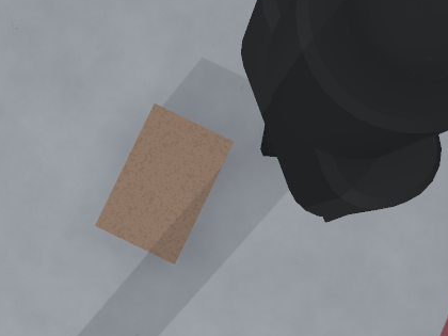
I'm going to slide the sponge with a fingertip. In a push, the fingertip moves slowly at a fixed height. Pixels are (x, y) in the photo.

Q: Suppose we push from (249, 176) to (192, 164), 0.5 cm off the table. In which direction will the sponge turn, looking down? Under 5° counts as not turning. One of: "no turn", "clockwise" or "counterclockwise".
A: counterclockwise

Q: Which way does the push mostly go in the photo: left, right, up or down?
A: left
